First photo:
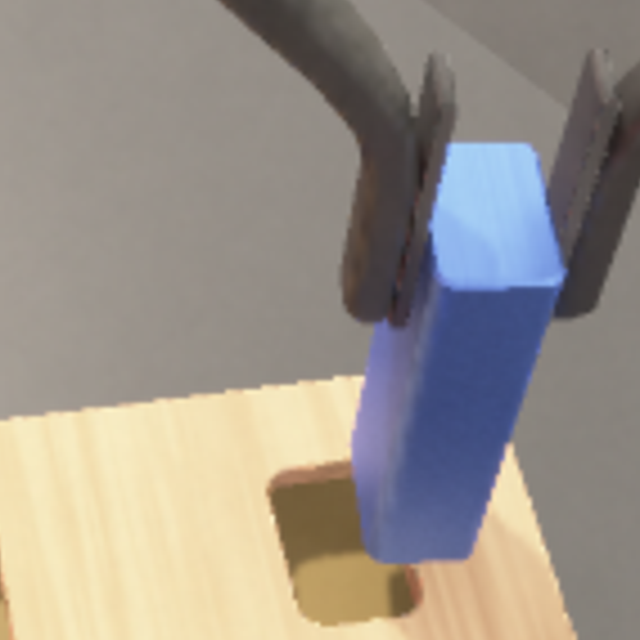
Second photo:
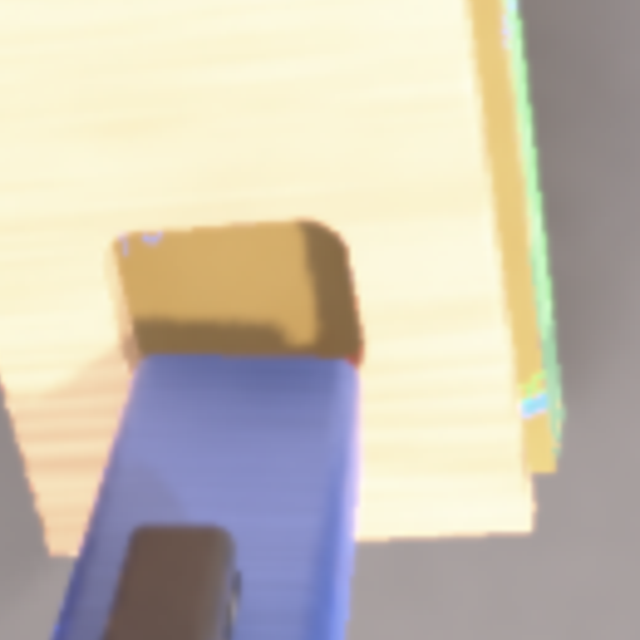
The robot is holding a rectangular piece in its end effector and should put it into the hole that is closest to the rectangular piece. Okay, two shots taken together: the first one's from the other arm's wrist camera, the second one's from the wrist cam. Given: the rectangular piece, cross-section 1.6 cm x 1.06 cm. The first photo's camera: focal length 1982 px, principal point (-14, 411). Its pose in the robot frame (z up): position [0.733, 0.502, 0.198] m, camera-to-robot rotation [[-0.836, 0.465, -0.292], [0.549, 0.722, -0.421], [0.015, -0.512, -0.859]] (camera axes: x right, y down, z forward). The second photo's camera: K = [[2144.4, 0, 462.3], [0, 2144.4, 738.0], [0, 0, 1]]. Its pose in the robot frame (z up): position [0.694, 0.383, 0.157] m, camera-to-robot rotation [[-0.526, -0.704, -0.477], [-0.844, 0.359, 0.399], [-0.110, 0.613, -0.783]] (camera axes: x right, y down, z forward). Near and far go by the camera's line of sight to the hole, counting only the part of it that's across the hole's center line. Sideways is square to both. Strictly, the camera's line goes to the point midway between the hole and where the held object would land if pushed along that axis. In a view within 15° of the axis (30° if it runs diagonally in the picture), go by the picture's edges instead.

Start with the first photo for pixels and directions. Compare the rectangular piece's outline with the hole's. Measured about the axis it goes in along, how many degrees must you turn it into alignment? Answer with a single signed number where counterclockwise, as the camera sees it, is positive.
+8.5 degrees
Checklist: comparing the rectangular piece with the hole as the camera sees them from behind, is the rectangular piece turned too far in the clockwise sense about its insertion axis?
Yes
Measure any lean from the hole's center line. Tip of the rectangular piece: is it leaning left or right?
Right.
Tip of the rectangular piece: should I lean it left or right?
Left.
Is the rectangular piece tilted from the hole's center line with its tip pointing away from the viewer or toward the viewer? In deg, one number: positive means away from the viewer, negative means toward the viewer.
-4.0
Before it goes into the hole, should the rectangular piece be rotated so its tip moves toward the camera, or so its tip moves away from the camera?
It should be rotated so its tip moves away from the camera.
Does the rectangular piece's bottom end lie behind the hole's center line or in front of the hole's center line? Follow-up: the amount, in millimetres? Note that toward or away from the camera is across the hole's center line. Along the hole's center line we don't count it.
behind, 4 mm
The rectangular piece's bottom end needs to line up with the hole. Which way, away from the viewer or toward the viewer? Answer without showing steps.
toward
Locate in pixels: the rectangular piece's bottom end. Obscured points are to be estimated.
(410, 497)
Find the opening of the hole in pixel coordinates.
(344, 540)
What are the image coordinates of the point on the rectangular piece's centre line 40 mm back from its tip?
(481, 230)
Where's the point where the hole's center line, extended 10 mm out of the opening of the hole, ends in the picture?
(361, 493)
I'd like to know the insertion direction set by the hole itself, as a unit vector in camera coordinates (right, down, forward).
[-0.01, 0.51, 0.86]
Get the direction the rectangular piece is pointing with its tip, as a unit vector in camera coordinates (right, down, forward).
[0.02, 0.59, 0.81]
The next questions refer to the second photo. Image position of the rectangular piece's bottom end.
(250, 421)
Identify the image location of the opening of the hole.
(233, 309)
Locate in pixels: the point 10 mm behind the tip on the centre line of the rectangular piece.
(236, 490)
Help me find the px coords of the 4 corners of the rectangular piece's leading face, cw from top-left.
(139, 356), (355, 362), (356, 484), (149, 478)
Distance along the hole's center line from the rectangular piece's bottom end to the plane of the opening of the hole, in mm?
6 mm
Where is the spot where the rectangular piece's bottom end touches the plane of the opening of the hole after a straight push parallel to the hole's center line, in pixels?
(264, 383)
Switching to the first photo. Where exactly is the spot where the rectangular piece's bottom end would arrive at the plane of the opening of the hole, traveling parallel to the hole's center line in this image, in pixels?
(399, 522)
